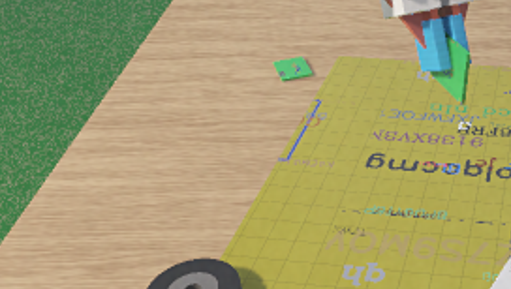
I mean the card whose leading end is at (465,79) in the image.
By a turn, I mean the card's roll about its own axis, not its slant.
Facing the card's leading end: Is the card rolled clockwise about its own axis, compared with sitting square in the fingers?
yes
